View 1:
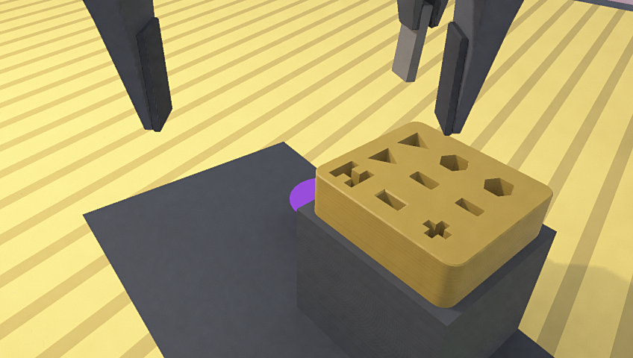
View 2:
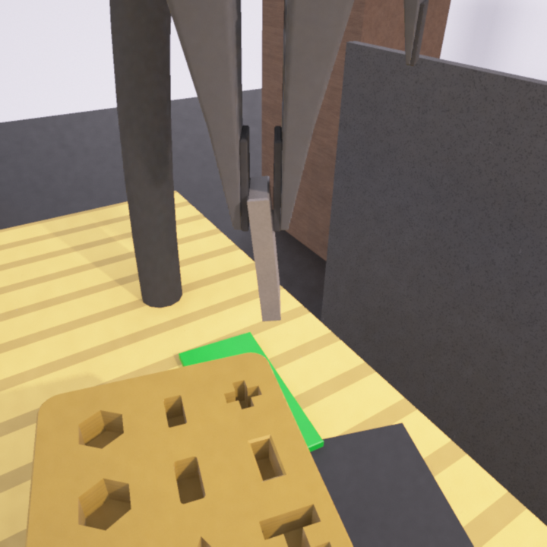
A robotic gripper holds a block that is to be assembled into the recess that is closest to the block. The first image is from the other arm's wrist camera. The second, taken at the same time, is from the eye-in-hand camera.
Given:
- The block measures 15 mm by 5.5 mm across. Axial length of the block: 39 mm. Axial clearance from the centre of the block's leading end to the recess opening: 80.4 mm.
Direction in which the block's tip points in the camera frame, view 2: [0.08, 0.83, 0.55]
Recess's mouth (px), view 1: (391, 199)
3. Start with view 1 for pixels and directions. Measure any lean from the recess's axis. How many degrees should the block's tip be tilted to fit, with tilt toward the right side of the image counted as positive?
5°
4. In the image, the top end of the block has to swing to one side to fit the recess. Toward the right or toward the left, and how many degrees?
Toward the left, 5°
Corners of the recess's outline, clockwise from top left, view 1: (375, 195), (385, 190), (407, 204), (397, 209)
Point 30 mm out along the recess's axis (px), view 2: (266, 407)
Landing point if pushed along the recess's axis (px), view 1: (386, 196)
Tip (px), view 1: (402, 76)
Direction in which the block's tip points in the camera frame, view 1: [-0.12, 0.82, 0.56]
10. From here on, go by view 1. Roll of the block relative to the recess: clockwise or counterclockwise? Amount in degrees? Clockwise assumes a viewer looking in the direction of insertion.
19° clockwise
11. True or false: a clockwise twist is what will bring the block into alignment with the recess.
False
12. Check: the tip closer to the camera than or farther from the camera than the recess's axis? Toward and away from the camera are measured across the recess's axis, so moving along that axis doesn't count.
Farther
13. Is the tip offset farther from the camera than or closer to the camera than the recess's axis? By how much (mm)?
2.5 mm farther
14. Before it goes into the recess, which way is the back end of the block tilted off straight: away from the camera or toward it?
The back end is tilted 3° away from the camera.
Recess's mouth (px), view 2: (266, 457)
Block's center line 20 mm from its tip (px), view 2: (265, 250)
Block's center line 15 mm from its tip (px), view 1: (409, 49)
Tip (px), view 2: (271, 306)
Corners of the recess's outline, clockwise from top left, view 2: (249, 442), (269, 436), (283, 473), (262, 479)
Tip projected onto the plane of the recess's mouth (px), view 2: (268, 465)
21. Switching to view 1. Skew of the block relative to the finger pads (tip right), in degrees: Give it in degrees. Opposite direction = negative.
-6
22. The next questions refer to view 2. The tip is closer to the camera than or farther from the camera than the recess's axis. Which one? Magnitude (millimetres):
3.7 mm closer
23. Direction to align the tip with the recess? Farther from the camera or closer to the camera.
Farther
